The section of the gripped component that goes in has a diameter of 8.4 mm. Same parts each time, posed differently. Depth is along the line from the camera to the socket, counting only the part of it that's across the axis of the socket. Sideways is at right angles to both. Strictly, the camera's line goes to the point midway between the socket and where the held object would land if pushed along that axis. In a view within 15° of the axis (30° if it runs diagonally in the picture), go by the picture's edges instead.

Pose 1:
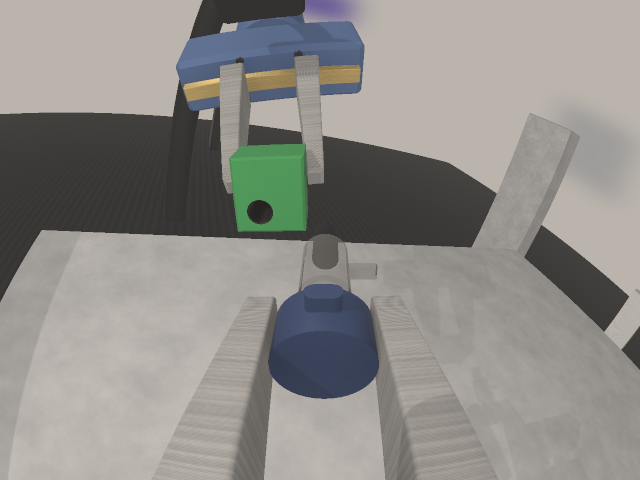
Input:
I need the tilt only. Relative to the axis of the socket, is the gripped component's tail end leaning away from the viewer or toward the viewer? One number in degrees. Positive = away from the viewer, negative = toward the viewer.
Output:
0.8
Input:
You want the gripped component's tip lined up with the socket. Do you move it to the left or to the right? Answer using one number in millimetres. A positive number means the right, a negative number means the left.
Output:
-25.6
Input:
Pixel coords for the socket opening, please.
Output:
(259, 212)

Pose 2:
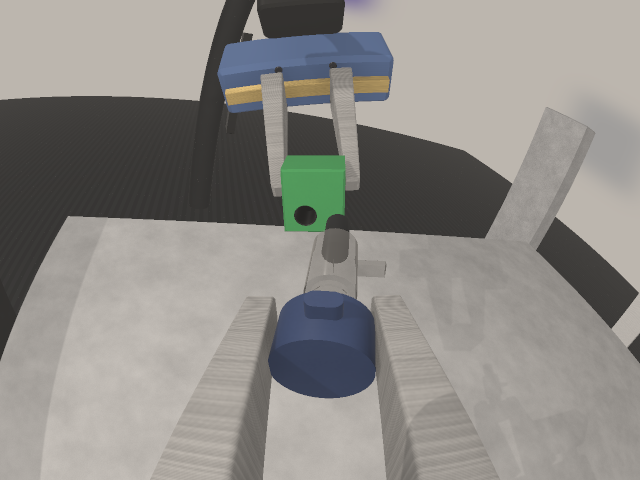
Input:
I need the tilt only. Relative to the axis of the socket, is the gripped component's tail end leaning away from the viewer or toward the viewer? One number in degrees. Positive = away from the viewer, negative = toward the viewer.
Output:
3.2
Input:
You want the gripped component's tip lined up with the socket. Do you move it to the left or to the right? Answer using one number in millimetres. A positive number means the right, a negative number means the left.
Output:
-13.3
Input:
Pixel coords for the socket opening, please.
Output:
(305, 215)

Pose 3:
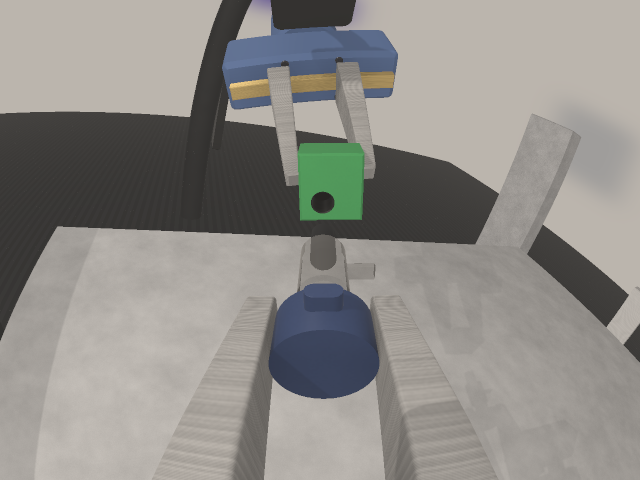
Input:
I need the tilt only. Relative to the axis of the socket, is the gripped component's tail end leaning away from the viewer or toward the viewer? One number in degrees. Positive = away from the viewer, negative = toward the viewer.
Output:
0.0
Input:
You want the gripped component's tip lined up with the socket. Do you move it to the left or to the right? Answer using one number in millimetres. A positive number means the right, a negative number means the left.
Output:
0.0
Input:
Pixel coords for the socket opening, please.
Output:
(322, 202)

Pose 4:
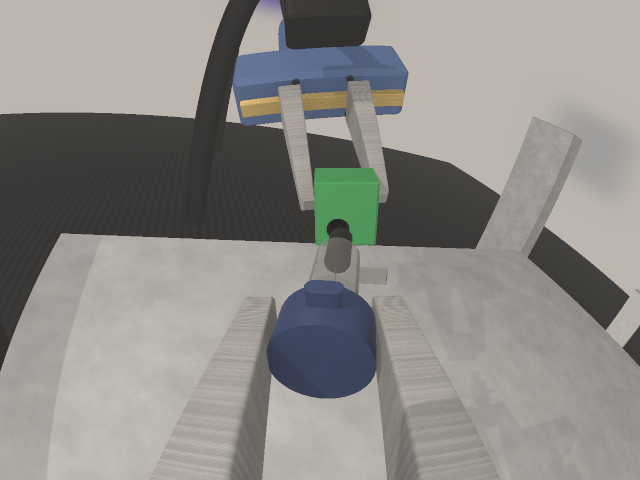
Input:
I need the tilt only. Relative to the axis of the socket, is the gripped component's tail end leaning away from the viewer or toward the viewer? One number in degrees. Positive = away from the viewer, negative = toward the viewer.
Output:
-2.9
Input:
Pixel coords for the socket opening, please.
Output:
(337, 229)

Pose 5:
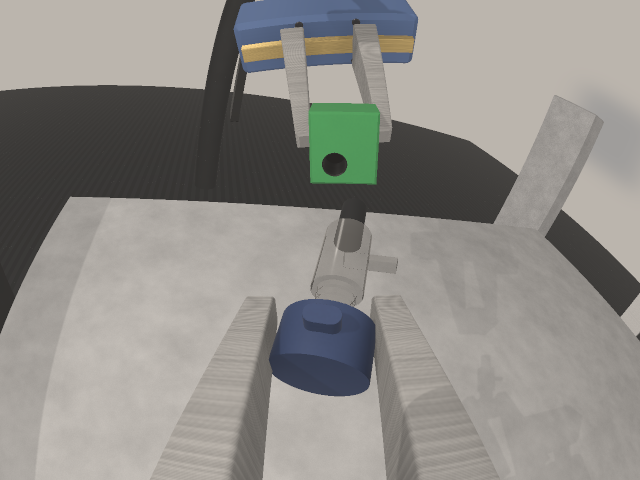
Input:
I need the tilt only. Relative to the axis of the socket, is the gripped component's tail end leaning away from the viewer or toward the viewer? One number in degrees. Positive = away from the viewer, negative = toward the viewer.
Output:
10.8
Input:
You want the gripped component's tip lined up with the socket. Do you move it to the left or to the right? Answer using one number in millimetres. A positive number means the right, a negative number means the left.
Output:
-7.4
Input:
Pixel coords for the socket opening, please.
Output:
(334, 164)

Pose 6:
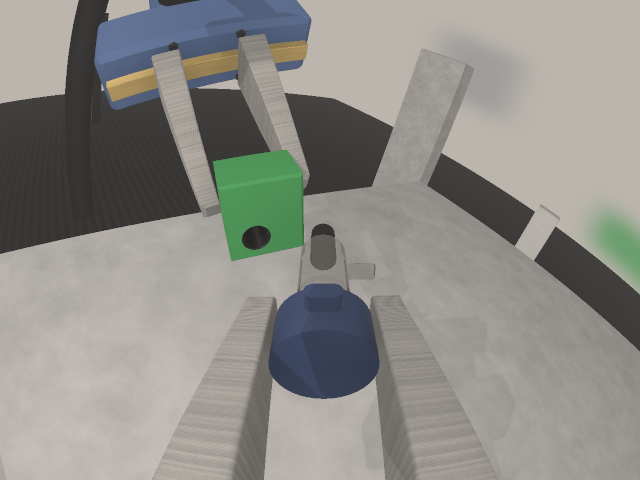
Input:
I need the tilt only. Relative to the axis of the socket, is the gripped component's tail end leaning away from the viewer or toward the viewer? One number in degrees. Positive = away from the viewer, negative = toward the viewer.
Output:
-15.9
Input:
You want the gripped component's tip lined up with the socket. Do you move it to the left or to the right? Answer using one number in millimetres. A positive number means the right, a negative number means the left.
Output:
-22.1
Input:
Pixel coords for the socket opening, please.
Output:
(256, 238)

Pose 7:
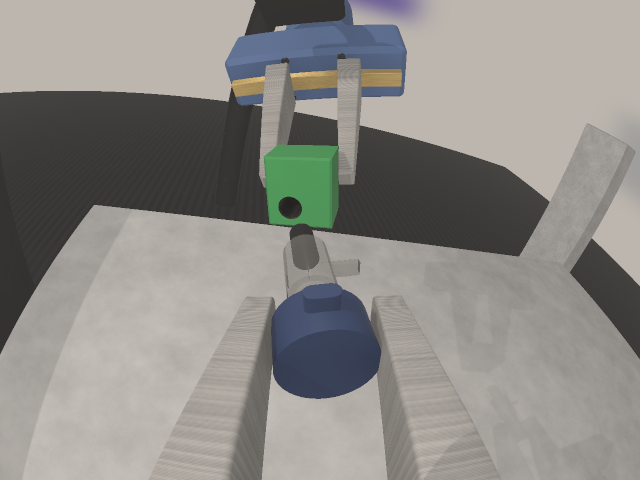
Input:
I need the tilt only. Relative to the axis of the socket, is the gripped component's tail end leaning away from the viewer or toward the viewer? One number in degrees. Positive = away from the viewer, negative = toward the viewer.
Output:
-9.5
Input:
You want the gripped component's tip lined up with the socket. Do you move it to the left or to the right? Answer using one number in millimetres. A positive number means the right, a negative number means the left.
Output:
-8.5
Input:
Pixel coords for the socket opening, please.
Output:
(290, 208)

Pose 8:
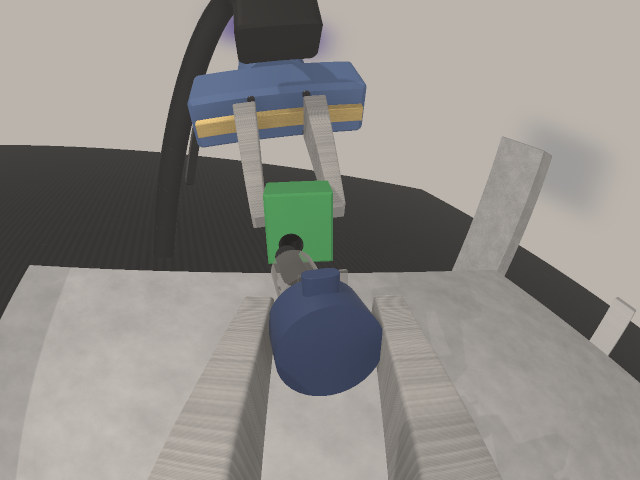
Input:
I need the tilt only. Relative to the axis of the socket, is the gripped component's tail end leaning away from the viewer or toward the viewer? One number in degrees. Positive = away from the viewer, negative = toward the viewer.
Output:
-6.1
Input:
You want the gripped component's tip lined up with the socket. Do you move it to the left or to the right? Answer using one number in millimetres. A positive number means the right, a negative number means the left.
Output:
1.8
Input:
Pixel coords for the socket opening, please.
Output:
(291, 245)
